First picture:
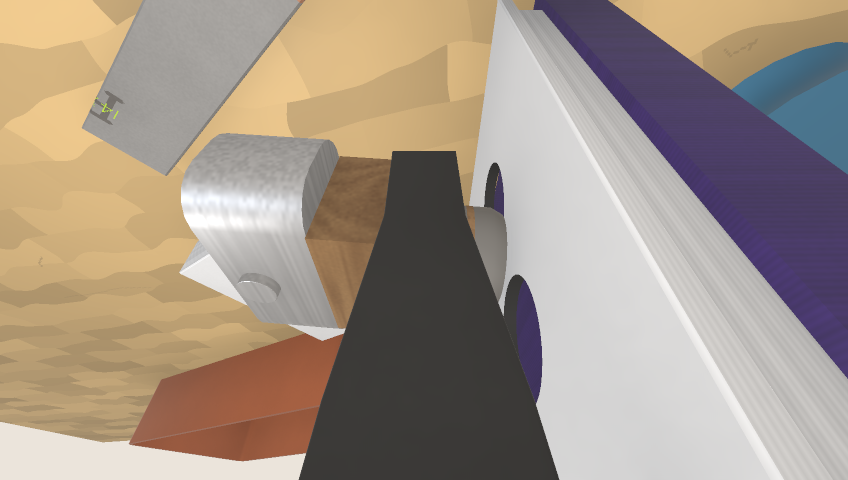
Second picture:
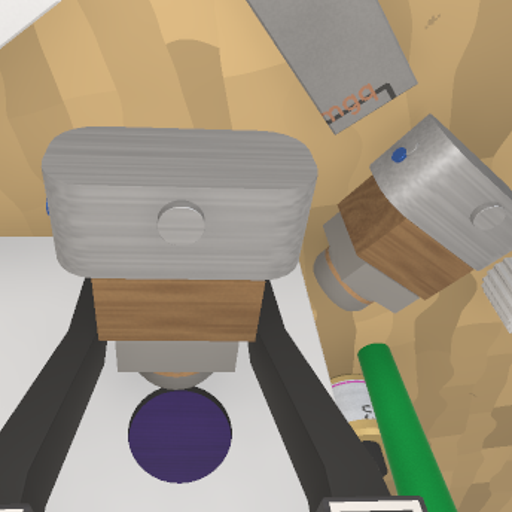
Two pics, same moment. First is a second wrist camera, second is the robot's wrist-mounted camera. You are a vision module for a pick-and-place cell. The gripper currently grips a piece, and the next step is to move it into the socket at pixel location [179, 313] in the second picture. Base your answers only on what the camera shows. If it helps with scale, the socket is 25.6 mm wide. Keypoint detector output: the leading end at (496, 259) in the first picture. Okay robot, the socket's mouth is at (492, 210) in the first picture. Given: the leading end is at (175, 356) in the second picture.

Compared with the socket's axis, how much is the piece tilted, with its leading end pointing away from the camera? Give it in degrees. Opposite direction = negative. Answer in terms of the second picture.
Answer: -4.8
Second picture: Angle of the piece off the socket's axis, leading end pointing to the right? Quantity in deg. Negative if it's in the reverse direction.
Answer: -1.3
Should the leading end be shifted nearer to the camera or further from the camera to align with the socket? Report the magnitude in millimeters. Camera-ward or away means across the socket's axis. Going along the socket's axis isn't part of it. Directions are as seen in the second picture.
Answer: further, 16.2 mm
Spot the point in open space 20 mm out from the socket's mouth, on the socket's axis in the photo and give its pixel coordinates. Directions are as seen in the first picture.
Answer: (419, 210)
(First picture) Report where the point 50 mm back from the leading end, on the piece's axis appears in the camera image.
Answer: (295, 243)
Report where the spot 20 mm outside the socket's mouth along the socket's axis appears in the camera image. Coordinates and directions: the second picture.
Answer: (179, 265)
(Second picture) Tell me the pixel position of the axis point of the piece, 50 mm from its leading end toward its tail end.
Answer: (180, 201)
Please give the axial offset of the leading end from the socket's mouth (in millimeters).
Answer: 1.1 mm
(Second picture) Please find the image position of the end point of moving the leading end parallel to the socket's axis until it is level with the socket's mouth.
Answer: (175, 358)
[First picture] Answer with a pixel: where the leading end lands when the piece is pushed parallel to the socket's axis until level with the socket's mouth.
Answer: (501, 259)
